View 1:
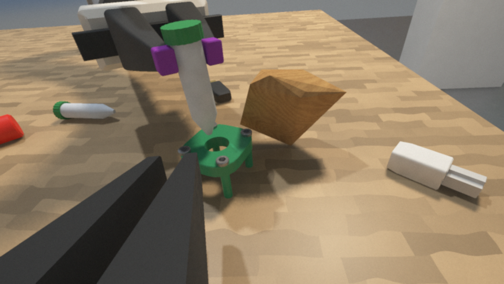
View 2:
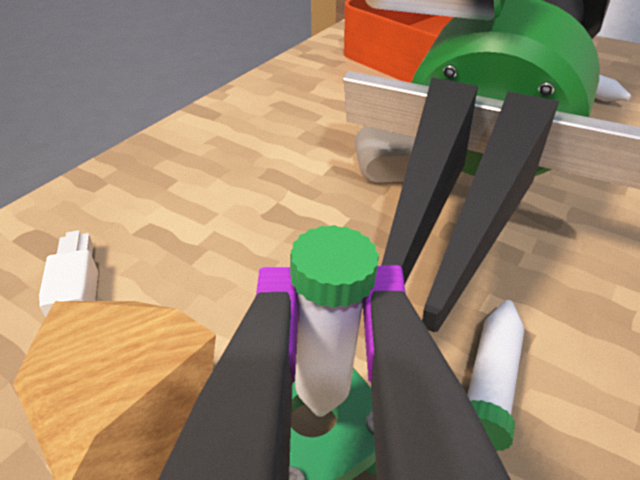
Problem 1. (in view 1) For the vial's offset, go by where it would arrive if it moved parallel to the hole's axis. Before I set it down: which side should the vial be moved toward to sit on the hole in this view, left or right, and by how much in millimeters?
Right, 3.1 millimeters

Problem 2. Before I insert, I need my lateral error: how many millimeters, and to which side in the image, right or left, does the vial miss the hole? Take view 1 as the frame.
3.1 mm, left

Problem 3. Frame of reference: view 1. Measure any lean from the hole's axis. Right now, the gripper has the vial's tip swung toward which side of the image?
Right

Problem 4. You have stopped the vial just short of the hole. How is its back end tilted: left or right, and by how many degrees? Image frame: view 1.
Left, 3°

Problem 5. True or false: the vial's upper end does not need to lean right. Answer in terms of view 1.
false

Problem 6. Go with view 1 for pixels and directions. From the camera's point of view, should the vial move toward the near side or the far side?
Toward the near side.

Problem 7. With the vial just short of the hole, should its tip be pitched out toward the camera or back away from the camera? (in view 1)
Out toward the camera

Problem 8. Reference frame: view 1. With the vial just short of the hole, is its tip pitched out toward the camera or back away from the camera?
Back away from the camera
